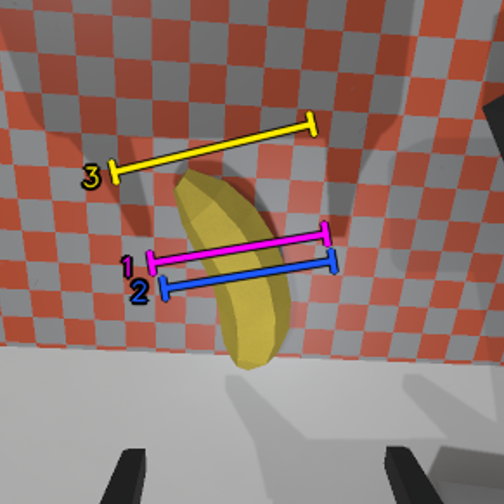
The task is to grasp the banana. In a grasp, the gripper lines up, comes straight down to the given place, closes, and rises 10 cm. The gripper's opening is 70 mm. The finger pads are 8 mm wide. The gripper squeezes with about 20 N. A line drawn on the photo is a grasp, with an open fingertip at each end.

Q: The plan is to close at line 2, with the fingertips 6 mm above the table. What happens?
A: It's held firmly, and lifts cleanly.
